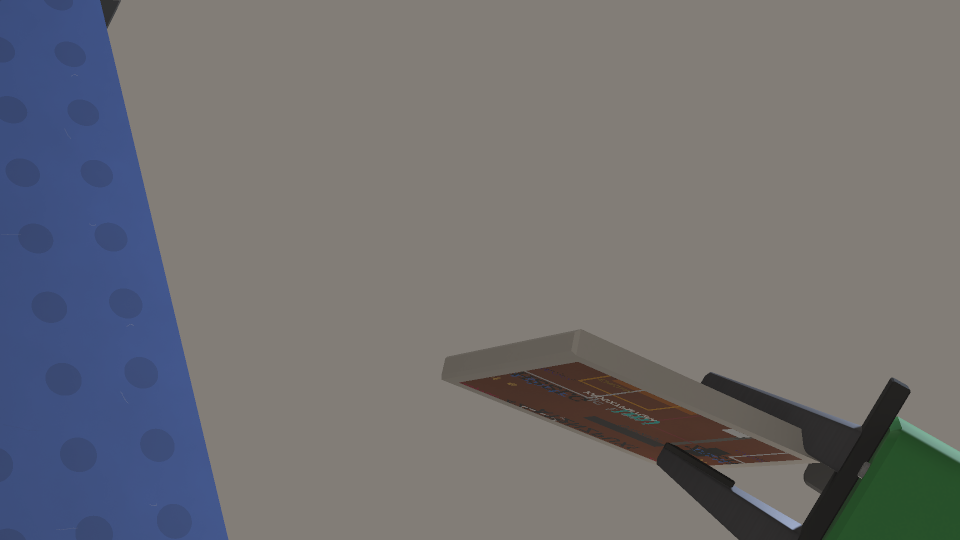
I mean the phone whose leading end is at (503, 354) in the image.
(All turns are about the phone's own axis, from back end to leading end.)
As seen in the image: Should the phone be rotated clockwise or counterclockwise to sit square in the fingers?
clockwise
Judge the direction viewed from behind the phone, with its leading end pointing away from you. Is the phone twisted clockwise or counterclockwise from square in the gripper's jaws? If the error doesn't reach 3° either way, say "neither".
clockwise
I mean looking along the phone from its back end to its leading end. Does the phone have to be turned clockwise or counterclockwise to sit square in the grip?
counterclockwise
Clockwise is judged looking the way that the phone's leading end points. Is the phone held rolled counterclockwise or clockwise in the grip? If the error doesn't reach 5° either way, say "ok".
clockwise
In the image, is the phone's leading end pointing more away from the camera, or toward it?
toward
